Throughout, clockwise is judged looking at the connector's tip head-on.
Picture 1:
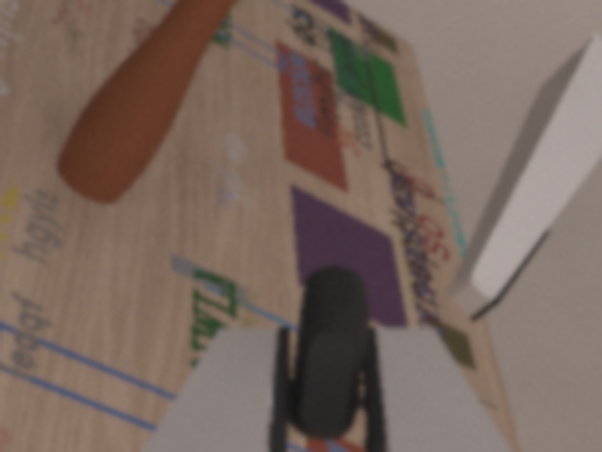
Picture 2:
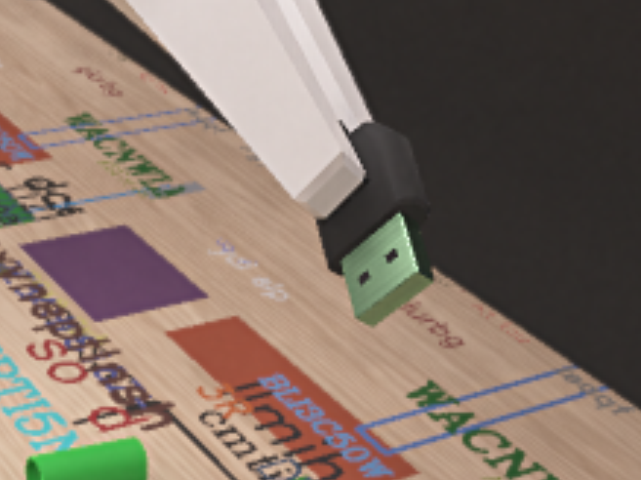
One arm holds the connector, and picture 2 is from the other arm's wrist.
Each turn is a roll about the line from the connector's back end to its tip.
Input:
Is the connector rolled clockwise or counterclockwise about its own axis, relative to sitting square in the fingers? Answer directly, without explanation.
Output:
counterclockwise
